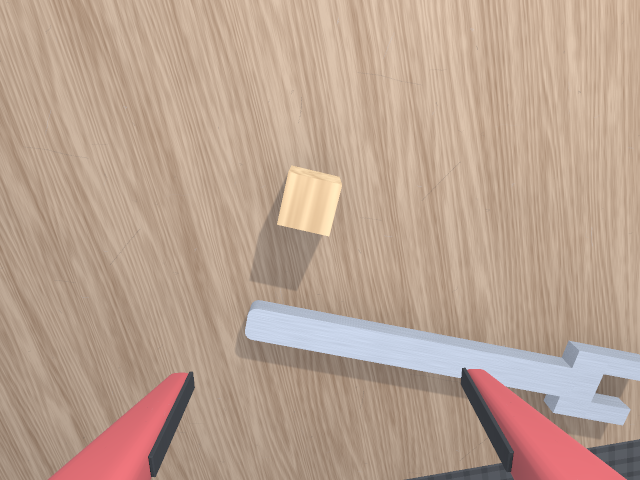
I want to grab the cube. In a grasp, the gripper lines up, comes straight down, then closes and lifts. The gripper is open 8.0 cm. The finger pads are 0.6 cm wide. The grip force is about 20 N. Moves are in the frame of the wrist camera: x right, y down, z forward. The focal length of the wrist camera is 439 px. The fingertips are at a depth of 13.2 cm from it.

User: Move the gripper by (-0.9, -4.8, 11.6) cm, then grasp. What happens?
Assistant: A finger catches its edge, and pushes it aside.
